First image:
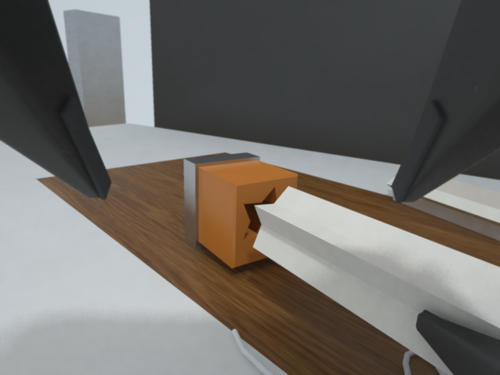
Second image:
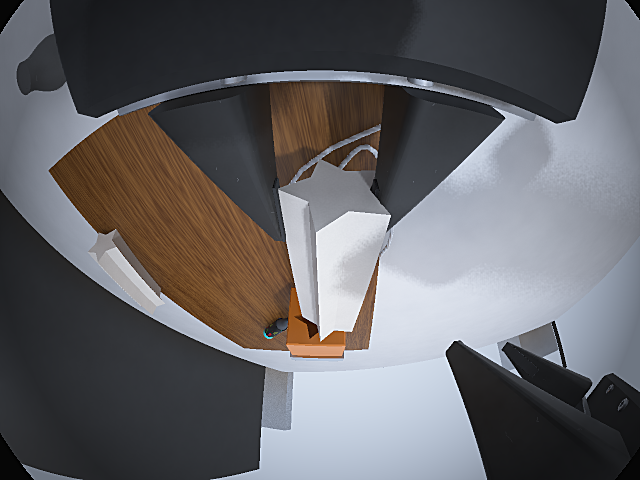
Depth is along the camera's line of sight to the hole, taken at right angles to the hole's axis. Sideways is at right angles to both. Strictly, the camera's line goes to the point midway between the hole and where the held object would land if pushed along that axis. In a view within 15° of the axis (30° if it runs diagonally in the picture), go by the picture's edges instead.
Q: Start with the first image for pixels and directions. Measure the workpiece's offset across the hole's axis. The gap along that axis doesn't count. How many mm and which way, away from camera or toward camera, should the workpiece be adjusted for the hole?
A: 12.5 mm away from the camera.

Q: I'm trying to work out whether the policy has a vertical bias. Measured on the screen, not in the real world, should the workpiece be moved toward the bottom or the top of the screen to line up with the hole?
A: Bottom

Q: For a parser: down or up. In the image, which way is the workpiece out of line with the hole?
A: up

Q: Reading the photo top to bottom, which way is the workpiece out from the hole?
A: Toward the top
